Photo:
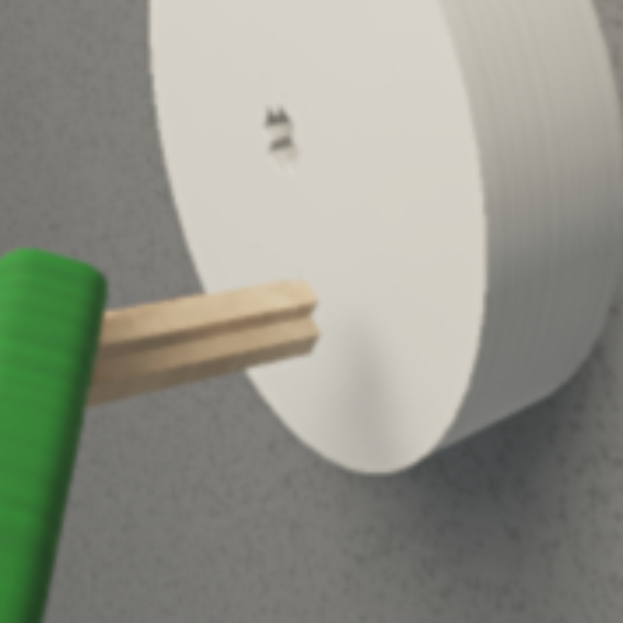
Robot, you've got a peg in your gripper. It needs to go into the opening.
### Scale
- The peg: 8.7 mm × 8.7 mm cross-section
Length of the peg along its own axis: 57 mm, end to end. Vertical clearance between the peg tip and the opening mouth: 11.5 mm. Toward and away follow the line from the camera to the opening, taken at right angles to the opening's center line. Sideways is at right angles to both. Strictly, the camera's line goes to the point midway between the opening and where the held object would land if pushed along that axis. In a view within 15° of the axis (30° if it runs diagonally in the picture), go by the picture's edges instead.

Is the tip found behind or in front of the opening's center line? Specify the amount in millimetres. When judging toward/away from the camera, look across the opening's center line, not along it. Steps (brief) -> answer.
Tip at (299, 316), opening at (280, 139)
Gap along the axis ≈ 11.5 mm
Pushed straight in, it lands at (373, 287)
Its miss has a component of 51.3 px toward the viewer
Scale that way ≈ 3.32 px/mm
Offset = 51.3 / 3.32 = 15.5 mm
So: In front, 15.5 mm
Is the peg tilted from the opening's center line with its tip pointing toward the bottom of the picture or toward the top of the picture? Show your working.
Tip at (299, 316)
20 mm back along its center line: (165, 344)
If it were straight, that would be at (155, 372)
The difference has a component of 25.2 px toward the top of the picture
At about 9.33 px/mm, that's 25.2 / 9.33 = 2.7 mm
Its back end leans asin(2.7 / 20) = 8° that way, so its tip points toward the bottom of the picture
So: Down
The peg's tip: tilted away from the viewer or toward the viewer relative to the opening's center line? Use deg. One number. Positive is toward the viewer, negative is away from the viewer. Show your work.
If it were straight, the peg would be seen about 64° from end-on
It's seen about 53° from end-on
Its back end leans 64 - 53 = 11° toward the viewer, so its tip points away from the viewer
So: -11
